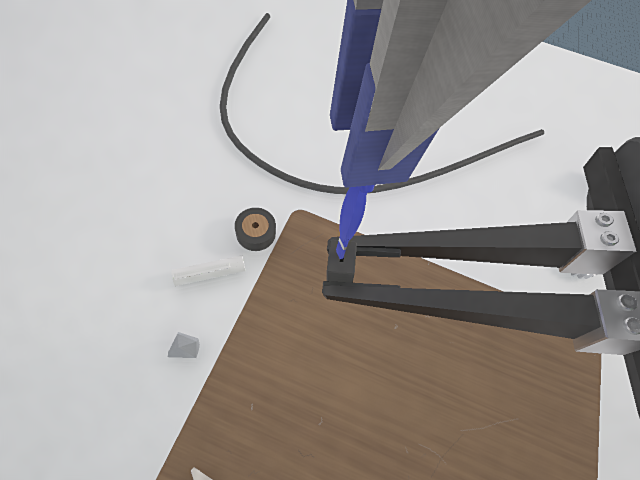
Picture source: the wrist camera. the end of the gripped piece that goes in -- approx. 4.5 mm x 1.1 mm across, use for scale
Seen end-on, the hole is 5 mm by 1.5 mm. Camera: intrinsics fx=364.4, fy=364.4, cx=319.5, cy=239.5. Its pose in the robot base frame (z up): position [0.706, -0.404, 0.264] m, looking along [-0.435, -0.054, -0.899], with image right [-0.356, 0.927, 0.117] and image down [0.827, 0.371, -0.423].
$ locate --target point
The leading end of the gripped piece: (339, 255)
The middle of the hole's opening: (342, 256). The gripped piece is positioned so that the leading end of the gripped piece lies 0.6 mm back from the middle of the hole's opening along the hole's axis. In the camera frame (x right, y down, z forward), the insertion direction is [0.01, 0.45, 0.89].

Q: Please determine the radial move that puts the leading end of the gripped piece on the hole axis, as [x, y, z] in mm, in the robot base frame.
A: [-0.3, 1.2, 0.2]
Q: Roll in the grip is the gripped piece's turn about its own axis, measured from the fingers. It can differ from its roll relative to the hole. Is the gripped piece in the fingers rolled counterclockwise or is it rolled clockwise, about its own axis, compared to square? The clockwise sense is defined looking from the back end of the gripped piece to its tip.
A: Counterclockwise
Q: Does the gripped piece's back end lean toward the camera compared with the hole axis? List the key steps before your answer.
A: Tip at (339, 255)
30 mm back along its center line: (352, 211)
If it were straight, that would be at (342, 216)
The difference has a component of 6.4 px away from the camera
At about 2.64 px/mm, that's 6.4 / 2.64 = 2.4 mm
Its back end leans asin(2.4 / 30) = 5° that way, so its tip points toward the camera
Answer: No
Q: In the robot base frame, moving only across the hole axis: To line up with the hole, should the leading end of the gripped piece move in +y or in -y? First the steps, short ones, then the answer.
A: Move right ≈ 1.2 mm, along [-0.25, 0.96, 0.13]
Move away from the camera ≈ 0.0 mm, along [-0.97, -0.25, -0.01]
y: 1.2 × 0.96 + 0.0 × -0.25 = 1.2 mm
Answer: +y
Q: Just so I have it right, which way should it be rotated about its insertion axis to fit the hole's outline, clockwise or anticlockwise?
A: Clockwise
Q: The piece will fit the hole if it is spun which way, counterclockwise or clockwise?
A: clockwise
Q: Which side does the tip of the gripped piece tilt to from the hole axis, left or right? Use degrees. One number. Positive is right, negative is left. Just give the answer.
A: -6
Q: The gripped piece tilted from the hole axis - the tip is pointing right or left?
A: Left
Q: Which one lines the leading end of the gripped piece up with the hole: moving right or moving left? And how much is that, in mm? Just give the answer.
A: Right, 1.2 mm
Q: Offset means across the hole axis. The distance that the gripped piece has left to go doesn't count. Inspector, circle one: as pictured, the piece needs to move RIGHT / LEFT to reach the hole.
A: Right
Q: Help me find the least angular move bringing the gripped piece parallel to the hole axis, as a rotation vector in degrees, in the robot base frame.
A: [5, 6, 1]
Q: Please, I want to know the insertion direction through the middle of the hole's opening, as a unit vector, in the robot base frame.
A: [-0.02, 0.13, -0.99]
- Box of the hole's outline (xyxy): [339, 250, 344, 262]
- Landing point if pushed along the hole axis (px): (339, 255)
